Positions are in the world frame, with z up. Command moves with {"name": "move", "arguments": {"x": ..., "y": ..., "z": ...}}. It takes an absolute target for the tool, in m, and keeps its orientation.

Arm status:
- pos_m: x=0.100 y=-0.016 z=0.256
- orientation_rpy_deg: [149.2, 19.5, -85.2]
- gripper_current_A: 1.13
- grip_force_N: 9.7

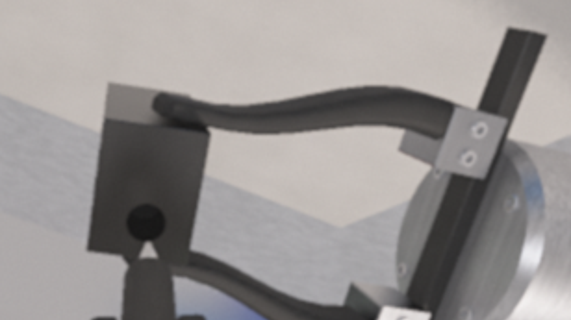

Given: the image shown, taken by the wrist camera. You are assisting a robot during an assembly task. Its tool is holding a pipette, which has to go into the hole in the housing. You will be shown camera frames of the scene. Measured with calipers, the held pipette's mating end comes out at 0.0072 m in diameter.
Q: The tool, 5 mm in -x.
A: {"name": "move", "arguments": {"x": 0.095, "y": -0.016, "z": 0.256}}

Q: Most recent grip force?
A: 9.7 N
